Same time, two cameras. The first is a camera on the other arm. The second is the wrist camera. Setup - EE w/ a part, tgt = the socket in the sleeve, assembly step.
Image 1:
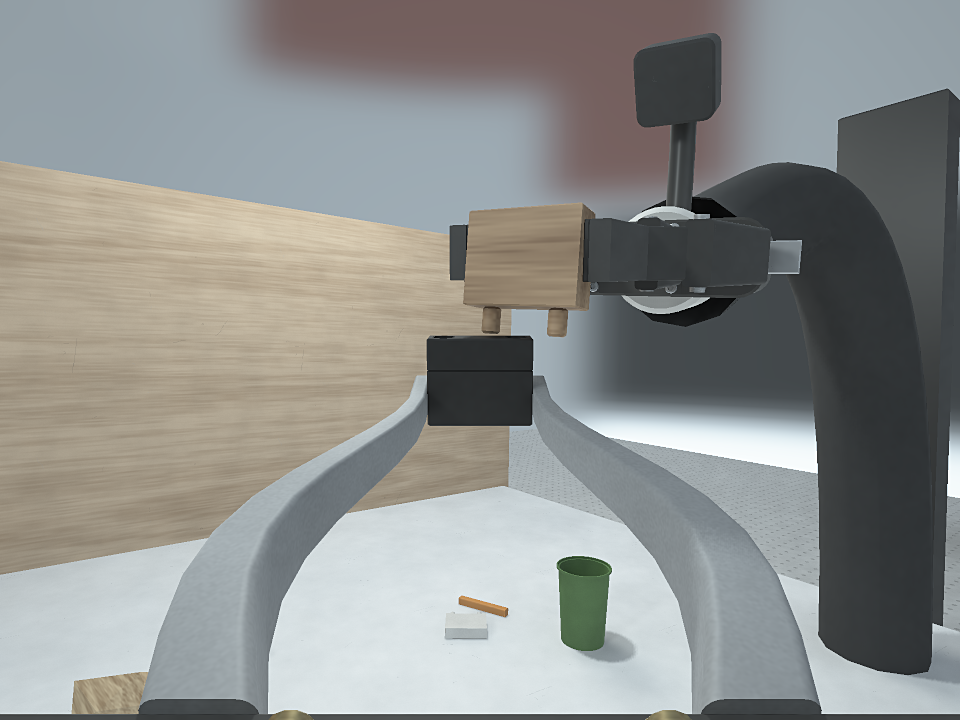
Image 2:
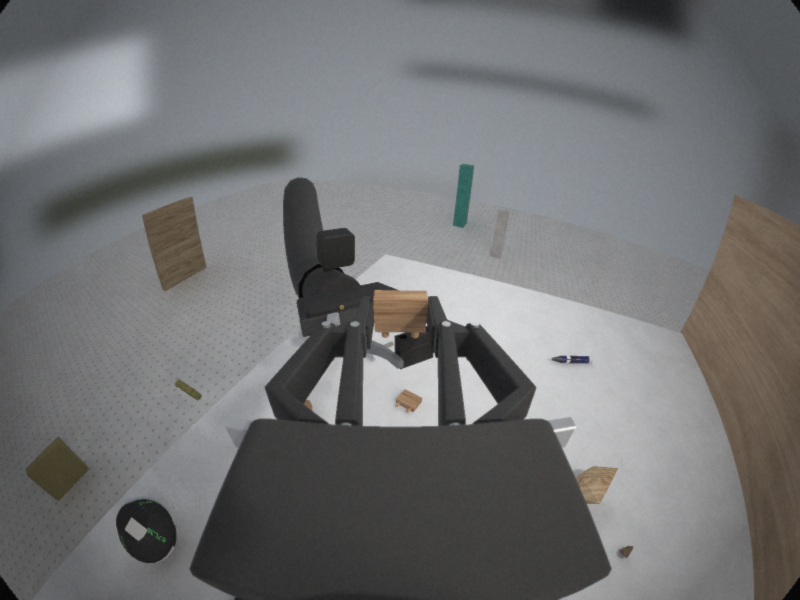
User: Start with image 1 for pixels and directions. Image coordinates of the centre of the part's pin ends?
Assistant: [522, 335]
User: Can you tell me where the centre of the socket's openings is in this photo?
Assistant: [479, 336]
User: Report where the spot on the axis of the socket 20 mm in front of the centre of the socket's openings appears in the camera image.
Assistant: [479, 262]
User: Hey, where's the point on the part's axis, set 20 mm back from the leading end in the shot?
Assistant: [527, 261]
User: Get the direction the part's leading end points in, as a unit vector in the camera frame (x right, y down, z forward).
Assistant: [-0.07, 1.00, 0.01]
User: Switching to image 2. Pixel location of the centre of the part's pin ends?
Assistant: [400, 336]
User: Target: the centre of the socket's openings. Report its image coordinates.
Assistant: [415, 332]
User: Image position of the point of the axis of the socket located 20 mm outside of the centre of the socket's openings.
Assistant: [415, 307]
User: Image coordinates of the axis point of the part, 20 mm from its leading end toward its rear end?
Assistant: [400, 312]
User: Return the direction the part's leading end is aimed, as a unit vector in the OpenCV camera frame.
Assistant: [-0.01, 0.83, 0.55]
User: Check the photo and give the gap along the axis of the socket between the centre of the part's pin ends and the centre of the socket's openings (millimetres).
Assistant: 0.6
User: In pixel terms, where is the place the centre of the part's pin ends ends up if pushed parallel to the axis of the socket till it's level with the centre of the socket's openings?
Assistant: [400, 336]
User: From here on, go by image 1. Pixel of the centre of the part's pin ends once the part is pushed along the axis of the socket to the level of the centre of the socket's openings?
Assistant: [522, 337]
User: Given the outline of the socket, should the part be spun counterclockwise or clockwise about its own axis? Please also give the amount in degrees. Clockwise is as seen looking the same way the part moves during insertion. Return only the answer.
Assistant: 30° counterclockwise
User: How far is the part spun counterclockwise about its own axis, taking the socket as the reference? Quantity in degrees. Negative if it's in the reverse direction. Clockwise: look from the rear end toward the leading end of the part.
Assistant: -30
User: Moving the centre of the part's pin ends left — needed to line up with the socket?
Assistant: yes
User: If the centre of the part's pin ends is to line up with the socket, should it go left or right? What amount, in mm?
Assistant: 11.6 mm left
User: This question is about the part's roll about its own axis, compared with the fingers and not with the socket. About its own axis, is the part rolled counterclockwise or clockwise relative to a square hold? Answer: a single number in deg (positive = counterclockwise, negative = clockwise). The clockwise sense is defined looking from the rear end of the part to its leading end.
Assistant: 0
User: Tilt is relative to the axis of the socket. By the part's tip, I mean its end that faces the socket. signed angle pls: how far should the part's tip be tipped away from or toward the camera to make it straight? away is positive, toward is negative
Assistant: +9°
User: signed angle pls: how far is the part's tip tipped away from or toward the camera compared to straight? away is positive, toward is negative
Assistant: -9°
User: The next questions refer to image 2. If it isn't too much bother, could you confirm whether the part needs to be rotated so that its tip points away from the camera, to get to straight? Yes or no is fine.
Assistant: No
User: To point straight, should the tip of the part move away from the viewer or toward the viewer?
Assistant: toward
